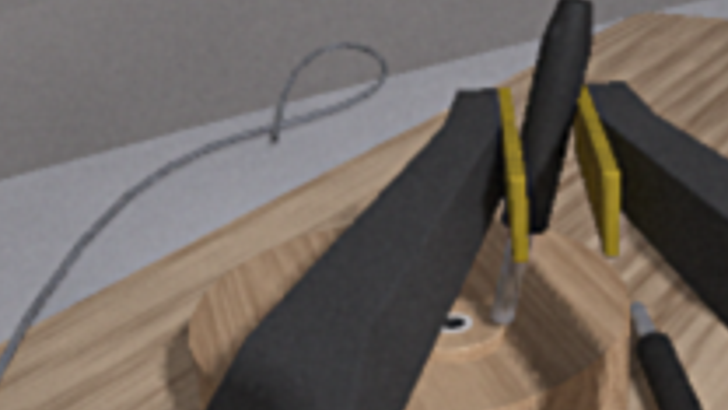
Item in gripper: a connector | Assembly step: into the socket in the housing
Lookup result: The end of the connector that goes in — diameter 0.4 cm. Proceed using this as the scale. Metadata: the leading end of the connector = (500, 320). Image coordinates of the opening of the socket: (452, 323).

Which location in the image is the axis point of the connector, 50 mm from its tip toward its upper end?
(569, 33)

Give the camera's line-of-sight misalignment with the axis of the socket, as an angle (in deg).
62°

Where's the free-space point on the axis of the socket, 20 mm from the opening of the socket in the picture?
(445, 215)

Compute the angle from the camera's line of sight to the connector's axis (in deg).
63°

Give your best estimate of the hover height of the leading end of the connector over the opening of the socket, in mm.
1.9 mm

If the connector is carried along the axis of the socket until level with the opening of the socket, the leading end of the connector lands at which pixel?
(501, 330)

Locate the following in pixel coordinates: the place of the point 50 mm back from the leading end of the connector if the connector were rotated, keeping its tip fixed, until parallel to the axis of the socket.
(484, 27)

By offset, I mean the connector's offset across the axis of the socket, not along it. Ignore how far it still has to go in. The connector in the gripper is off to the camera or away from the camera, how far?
To the camera, 3.7 mm.

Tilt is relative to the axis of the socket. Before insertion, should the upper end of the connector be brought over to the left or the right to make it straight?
left

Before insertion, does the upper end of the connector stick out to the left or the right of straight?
right
